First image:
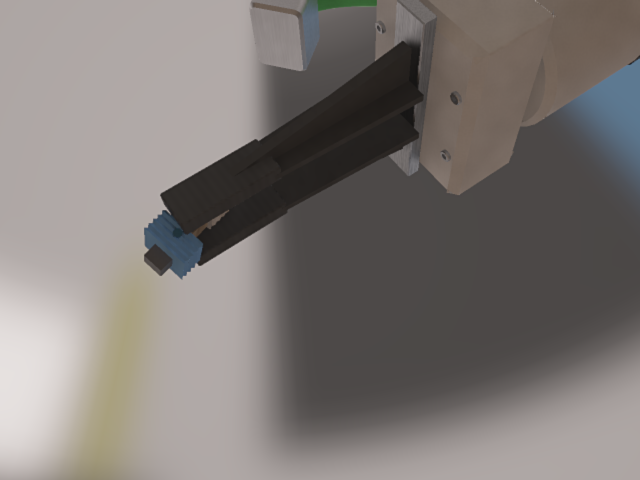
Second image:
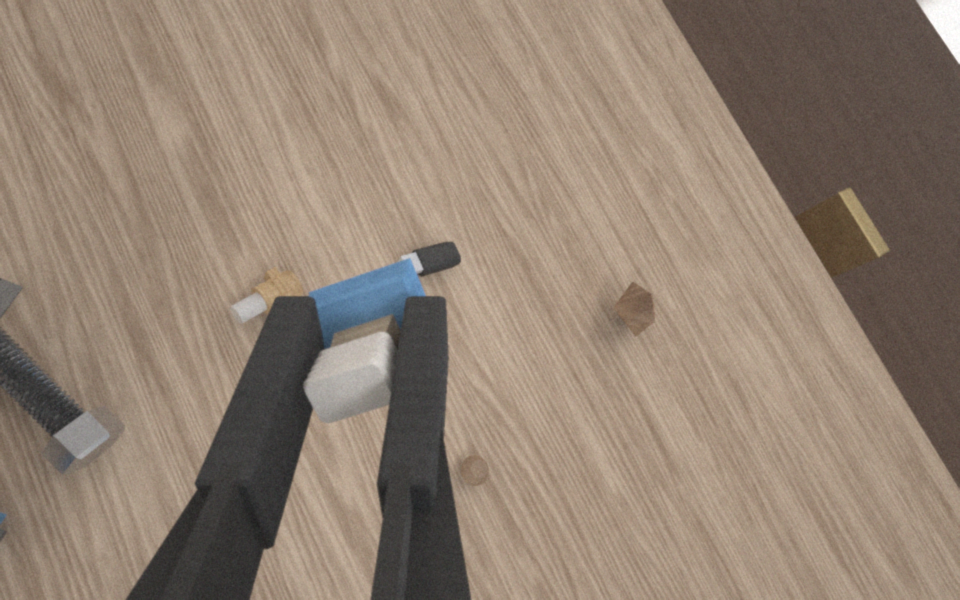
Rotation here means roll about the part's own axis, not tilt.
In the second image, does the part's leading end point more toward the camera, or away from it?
away
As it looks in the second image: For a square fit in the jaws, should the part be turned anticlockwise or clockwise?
clockwise
